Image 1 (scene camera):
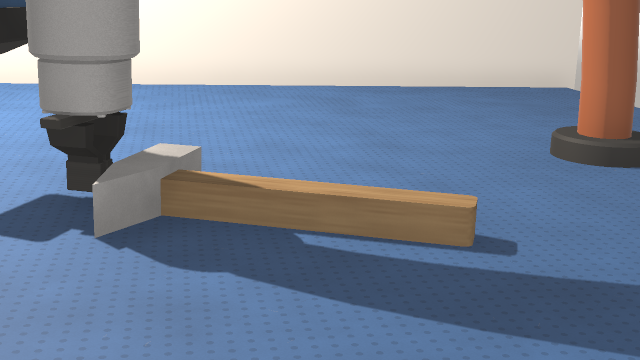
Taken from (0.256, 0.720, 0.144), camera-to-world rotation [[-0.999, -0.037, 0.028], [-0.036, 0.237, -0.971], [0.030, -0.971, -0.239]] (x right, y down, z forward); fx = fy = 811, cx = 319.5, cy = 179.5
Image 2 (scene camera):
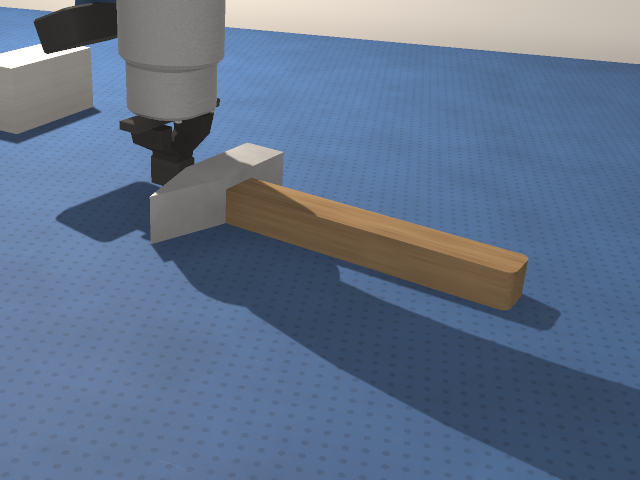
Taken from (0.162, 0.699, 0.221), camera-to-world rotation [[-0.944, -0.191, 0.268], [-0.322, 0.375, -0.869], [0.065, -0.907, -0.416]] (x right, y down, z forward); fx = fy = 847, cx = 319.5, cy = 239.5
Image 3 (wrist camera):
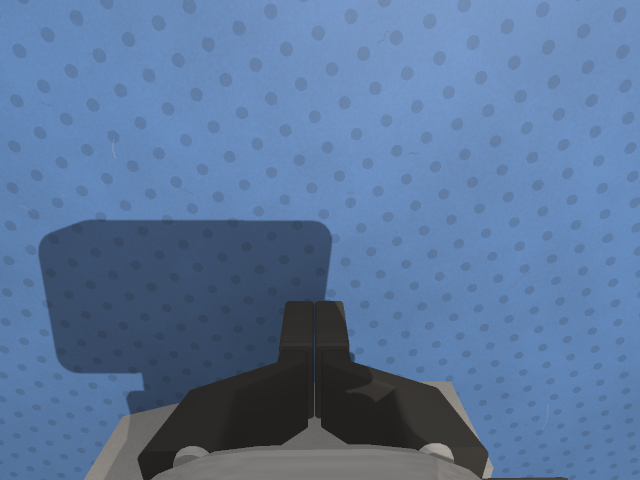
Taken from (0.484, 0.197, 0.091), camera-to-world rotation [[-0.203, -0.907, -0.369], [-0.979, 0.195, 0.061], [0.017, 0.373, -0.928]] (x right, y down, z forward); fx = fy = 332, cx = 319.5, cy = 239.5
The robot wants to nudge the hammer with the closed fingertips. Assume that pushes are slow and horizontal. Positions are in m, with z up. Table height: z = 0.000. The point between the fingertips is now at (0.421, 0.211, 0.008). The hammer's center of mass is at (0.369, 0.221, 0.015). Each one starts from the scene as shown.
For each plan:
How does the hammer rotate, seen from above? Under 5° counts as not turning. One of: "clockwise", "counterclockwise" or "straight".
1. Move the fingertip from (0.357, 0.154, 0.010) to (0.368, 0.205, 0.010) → straight
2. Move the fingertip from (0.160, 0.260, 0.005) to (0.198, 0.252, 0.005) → straight
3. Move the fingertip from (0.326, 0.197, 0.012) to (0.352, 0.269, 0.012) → clockwise
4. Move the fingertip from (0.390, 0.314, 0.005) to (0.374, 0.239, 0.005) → clockwise
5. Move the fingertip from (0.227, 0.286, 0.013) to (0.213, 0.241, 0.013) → counterclockwise
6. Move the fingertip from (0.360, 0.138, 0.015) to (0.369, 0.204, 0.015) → straight
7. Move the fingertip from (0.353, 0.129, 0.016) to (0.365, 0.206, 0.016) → straight
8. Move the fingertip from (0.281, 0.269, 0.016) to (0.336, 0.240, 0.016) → counterclockwise
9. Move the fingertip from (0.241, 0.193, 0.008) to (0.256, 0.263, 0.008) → clockwise
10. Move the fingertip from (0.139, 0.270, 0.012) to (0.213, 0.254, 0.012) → straight
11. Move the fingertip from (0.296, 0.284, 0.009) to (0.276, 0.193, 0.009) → counterclockwise
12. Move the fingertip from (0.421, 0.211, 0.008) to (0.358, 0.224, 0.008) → straight
